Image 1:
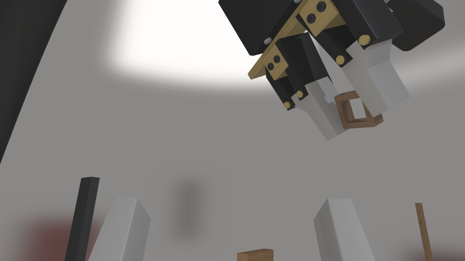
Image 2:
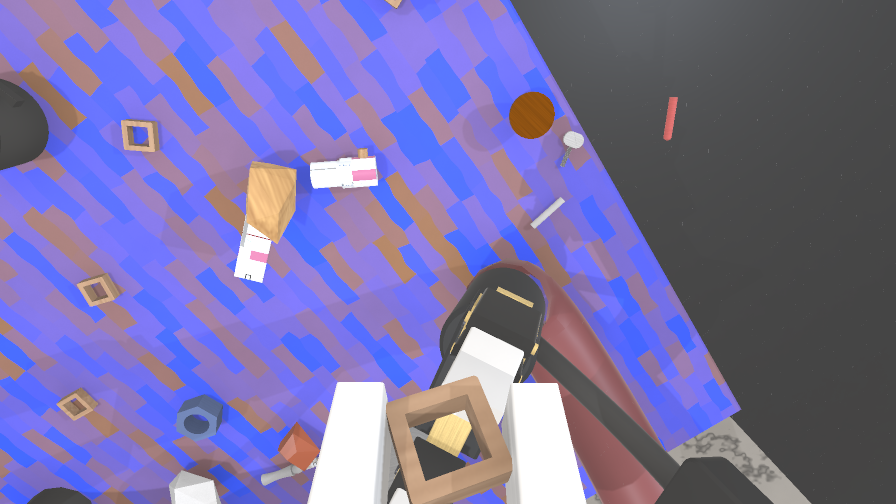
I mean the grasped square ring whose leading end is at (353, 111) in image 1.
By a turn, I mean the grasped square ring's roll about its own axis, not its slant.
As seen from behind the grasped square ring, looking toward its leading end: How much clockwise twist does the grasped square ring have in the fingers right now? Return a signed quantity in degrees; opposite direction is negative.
-20
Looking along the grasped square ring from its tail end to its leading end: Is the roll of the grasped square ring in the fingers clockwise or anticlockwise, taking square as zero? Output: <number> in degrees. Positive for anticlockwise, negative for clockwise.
+20
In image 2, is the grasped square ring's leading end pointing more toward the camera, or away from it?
away
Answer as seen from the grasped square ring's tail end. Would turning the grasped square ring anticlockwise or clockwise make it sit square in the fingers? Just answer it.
clockwise
